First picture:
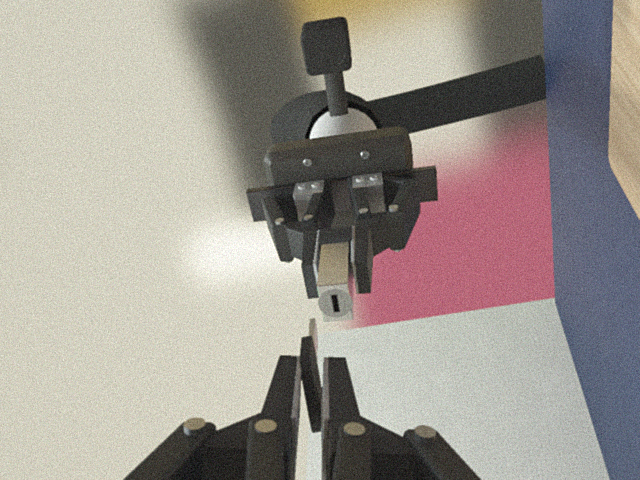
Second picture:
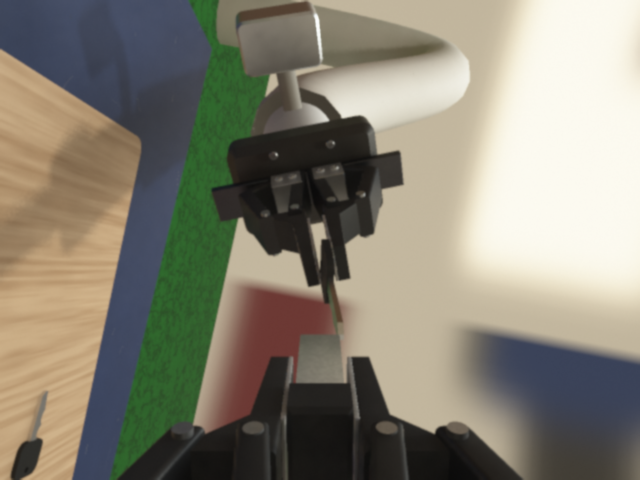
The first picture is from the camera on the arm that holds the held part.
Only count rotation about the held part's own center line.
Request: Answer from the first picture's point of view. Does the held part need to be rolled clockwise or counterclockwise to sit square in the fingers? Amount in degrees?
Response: 11.4° clockwise

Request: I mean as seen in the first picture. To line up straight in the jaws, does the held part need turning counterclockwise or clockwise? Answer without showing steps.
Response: Clockwise

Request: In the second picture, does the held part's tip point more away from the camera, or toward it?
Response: Toward

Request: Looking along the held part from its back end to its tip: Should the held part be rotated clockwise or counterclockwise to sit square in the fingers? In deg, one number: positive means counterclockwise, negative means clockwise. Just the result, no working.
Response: -11.4
